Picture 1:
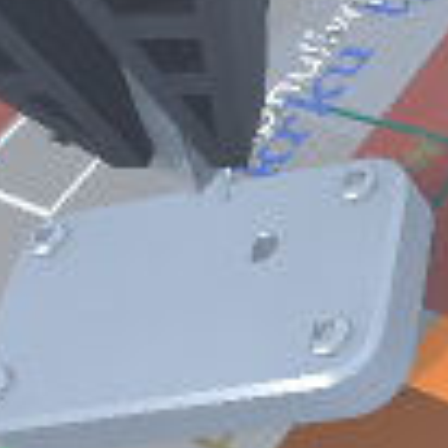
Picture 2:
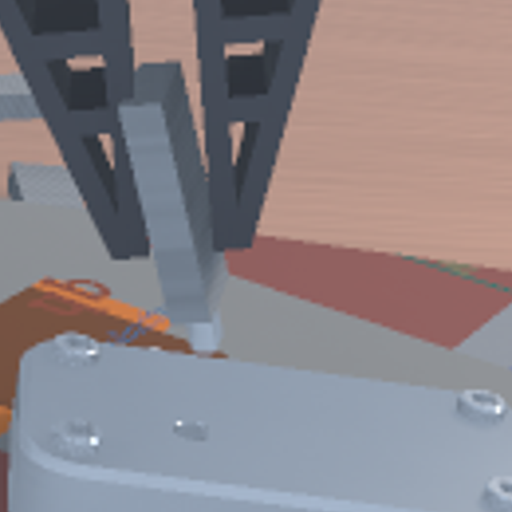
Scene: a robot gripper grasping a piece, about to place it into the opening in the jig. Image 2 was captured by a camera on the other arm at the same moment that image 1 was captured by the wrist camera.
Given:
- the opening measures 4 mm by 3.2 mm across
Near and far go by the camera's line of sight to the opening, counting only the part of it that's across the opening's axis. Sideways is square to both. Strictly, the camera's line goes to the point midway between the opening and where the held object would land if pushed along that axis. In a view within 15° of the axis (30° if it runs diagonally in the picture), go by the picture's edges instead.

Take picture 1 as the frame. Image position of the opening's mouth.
[260, 246]

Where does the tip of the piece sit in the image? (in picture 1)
[211, 198]

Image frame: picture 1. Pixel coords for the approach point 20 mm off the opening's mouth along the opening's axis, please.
[150, 137]

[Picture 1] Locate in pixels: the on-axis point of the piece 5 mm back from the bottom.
[202, 165]

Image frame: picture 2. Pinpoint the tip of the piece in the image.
[209, 343]

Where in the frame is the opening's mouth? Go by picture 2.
[193, 430]

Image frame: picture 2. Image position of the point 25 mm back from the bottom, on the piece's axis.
[157, 119]

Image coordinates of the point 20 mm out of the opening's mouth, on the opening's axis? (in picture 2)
[227, 245]

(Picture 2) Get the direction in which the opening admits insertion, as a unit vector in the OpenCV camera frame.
[-0.15, 0.91, 0.40]

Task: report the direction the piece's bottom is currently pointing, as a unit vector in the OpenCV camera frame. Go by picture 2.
[0.22, 0.83, 0.51]

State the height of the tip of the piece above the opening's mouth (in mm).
9.5 mm

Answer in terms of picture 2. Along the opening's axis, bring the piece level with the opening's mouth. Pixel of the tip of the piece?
[193, 430]

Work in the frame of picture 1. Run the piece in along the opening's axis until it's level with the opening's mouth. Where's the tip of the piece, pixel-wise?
[260, 247]

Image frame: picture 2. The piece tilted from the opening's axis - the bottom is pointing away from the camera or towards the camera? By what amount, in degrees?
away, 10.5°

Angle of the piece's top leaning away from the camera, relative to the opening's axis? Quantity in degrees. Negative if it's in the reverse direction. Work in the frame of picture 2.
-10.5

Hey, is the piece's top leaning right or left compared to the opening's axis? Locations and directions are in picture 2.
left

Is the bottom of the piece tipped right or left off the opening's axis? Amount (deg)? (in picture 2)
right, 20.1°

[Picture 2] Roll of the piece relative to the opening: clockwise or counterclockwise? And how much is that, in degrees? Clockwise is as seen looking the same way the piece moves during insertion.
Can't tell exactly from this view: probably between 22.0° clockwise and 15.0° counterclockwise. A closer look or another angle would help.
